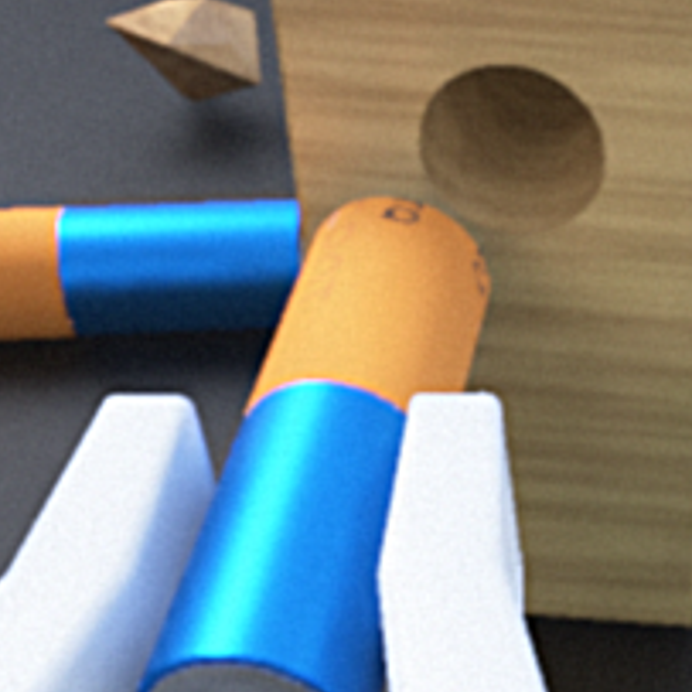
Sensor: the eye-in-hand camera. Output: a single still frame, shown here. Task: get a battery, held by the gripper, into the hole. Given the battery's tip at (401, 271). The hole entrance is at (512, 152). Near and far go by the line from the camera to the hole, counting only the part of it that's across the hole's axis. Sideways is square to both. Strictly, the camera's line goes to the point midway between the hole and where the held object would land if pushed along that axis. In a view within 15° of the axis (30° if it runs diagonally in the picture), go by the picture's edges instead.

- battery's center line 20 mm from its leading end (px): (350, 428)
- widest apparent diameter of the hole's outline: 192 px
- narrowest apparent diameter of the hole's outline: 164 px
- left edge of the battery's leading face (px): (314, 243)
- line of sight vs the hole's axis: 31 degrees
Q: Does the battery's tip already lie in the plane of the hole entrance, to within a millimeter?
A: no
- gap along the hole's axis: 3.7 mm
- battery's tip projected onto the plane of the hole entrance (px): (409, 246)
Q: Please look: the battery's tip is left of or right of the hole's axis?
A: left
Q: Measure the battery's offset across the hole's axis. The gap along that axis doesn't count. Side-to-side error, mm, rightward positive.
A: -5.6 mm
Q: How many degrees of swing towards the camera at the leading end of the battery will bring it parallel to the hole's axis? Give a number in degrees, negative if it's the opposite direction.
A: -1
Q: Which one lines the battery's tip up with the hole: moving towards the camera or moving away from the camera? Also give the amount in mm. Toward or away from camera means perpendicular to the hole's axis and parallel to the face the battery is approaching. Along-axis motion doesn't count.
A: 11.6 mm towards
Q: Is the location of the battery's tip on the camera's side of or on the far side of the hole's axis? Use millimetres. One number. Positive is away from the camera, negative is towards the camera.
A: +11.6
